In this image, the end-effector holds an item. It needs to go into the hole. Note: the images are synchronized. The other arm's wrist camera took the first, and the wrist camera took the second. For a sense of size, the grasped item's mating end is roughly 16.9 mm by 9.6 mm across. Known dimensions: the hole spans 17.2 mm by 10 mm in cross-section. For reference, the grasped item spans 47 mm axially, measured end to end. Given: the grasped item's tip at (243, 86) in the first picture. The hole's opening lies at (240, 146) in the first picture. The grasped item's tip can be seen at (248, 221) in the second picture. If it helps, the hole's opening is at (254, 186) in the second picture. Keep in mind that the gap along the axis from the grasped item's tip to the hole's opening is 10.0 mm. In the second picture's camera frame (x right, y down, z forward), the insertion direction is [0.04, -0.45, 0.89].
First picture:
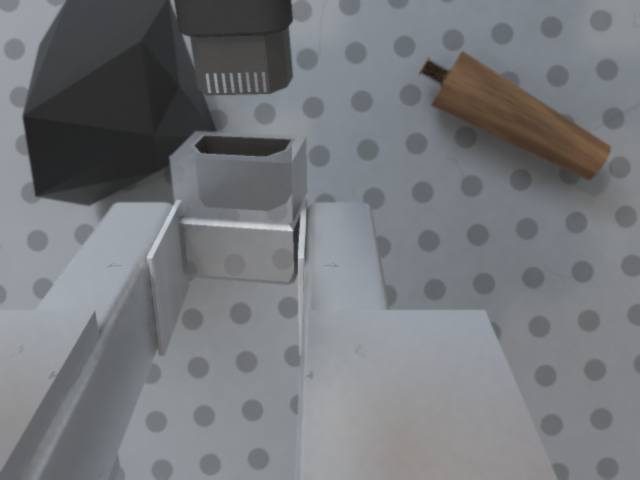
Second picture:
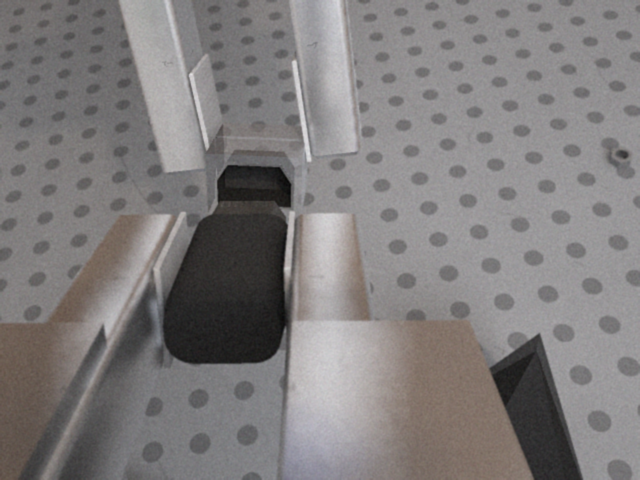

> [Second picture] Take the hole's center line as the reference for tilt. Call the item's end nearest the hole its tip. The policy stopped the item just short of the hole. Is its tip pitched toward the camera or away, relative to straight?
Its tip is pitched away from the camera.

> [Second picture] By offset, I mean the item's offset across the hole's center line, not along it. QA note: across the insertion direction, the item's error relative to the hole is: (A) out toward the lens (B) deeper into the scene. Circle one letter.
B

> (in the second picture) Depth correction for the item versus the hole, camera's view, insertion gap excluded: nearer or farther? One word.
nearer

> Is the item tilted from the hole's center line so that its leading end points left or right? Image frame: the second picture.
Left

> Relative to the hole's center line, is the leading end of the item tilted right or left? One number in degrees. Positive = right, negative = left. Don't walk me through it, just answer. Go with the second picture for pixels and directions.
-2

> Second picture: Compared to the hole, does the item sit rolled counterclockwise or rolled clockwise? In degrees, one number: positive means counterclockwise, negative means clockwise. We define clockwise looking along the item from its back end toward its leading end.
+2

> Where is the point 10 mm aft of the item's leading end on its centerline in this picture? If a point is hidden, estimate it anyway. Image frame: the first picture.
(237, 31)

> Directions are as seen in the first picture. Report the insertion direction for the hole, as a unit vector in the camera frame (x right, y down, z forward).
[0.01, 0.89, 0.45]

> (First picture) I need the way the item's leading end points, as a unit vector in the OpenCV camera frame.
[0.06, 0.87, 0.49]

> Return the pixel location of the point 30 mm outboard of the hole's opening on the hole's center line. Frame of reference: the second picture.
(233, 245)

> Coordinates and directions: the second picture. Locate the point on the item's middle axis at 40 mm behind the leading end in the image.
(227, 311)

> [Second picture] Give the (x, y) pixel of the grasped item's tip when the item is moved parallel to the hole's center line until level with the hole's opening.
(254, 203)

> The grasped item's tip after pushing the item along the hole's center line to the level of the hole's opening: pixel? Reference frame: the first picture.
(246, 138)
